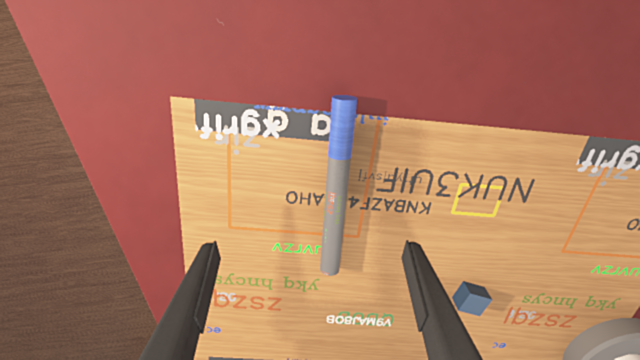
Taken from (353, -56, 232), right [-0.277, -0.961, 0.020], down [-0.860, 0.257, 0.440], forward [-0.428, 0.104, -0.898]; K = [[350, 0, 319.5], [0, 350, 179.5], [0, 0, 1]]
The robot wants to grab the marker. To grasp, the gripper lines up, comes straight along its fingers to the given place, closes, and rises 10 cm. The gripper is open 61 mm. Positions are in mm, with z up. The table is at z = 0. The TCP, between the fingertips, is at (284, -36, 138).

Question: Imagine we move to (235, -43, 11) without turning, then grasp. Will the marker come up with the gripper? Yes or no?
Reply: Yes

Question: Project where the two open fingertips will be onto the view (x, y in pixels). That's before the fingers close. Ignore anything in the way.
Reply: (299, 190) and (384, 190)

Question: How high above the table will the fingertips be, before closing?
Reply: 11 mm

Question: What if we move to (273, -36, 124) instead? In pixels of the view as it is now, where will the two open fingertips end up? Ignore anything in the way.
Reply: (239, 248) and (399, 247)

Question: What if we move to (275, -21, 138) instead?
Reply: (192, 281) and (368, 280)
